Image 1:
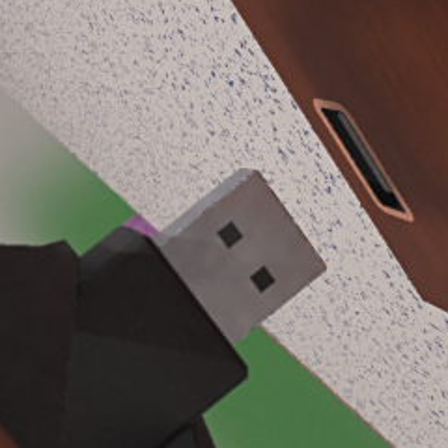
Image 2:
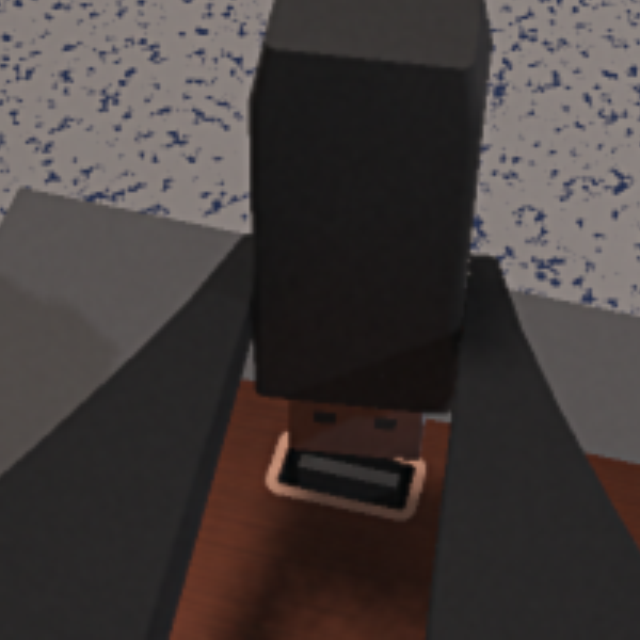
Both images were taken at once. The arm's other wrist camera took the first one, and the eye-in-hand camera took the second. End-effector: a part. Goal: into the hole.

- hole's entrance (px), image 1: (363, 160)
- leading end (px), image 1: (285, 216)
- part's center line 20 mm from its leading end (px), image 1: (120, 348)
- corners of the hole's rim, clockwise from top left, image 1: (318, 106), (343, 111), (408, 214), (381, 204)
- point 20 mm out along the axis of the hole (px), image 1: (202, 288)
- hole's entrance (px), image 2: (346, 474)
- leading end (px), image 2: (357, 434)
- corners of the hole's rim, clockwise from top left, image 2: (290, 437), (416, 465), (404, 512), (275, 483)
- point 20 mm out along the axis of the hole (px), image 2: (350, 349)
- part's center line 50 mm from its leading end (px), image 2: (374, 50)
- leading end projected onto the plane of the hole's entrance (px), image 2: (354, 493)
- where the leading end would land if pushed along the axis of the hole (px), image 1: (366, 152)
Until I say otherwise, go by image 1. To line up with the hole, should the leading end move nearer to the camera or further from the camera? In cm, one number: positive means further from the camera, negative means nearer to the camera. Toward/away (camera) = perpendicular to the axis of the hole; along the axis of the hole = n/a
0.21
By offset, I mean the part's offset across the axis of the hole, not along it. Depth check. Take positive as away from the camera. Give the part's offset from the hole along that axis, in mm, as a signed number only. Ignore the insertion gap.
-2.1
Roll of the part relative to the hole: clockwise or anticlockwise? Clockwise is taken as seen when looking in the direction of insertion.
anticlockwise
